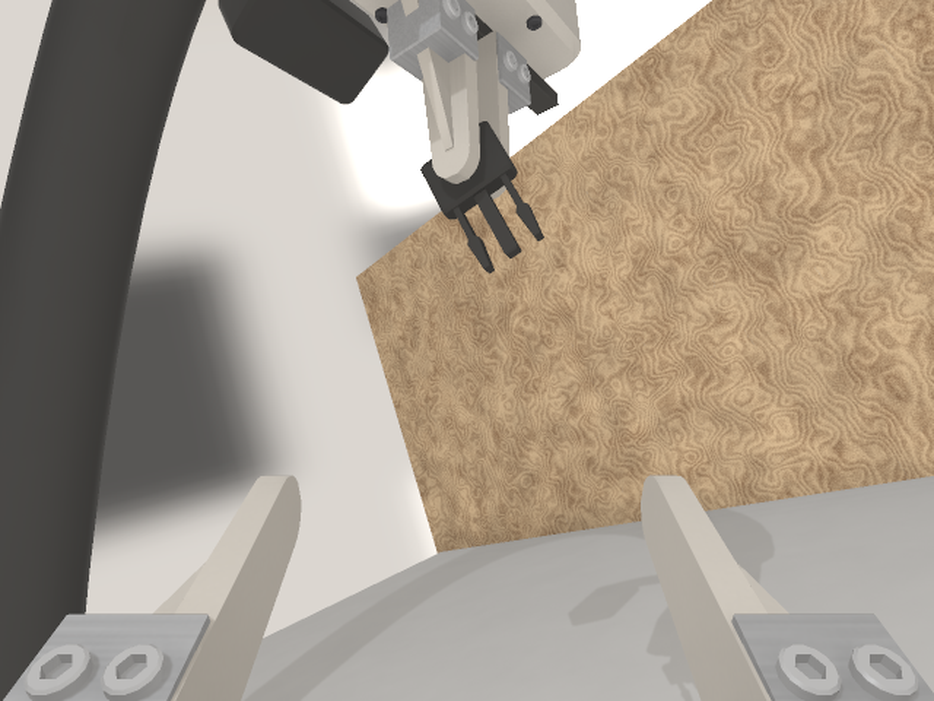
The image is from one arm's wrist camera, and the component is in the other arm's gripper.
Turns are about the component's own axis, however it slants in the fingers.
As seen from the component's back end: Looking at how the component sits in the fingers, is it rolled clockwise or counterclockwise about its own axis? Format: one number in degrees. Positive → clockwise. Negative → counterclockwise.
-14

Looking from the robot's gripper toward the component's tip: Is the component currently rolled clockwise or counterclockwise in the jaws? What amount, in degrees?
Counterclockwise, 14 degrees
